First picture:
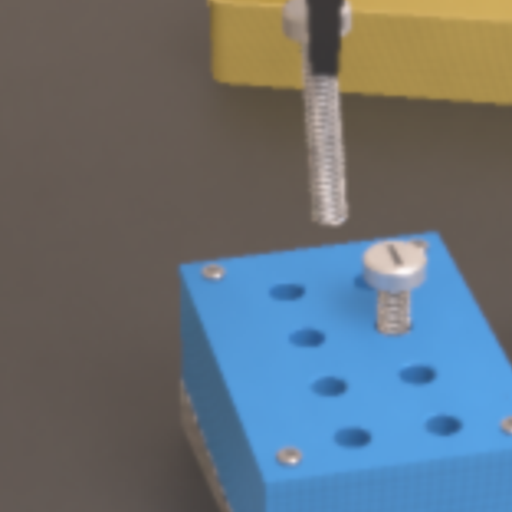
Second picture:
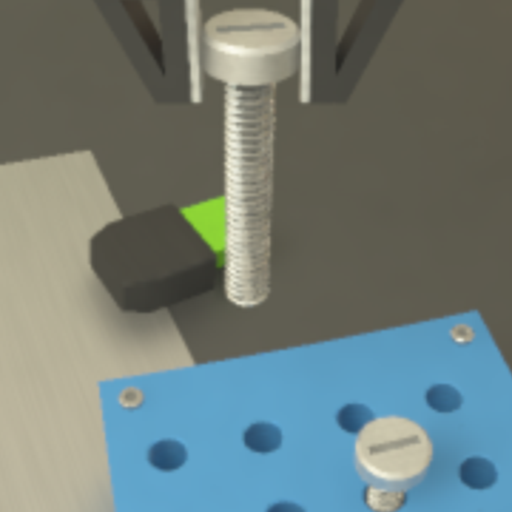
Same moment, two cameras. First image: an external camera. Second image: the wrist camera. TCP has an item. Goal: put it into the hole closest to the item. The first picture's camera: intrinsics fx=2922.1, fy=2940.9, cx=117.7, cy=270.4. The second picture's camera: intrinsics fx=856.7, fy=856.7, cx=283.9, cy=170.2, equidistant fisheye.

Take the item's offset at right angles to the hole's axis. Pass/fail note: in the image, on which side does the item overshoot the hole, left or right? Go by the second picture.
Left

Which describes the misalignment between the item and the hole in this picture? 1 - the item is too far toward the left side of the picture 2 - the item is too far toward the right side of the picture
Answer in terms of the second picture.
1

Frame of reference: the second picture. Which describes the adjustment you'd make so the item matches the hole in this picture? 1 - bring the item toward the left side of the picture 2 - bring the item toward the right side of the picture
2

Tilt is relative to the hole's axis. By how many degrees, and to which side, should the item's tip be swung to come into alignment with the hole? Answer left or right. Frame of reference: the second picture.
2 degrees, right

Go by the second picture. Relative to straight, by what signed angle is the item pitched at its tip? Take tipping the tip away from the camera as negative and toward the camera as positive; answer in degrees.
+3°
